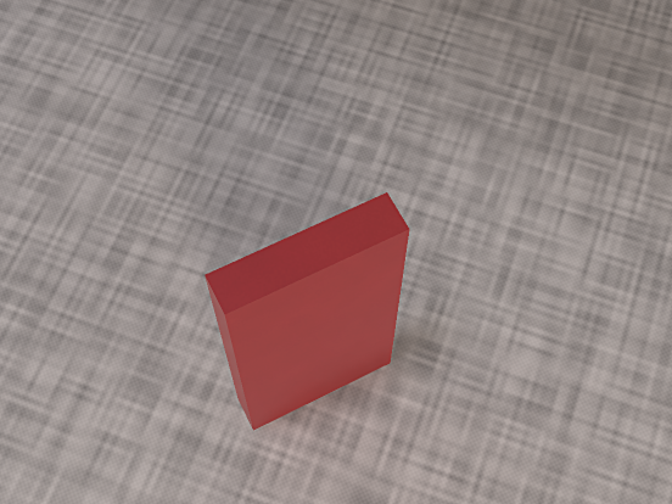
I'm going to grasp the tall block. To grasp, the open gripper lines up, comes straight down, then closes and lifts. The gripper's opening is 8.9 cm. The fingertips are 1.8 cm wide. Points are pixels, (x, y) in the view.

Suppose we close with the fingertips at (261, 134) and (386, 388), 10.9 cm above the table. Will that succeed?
Yes
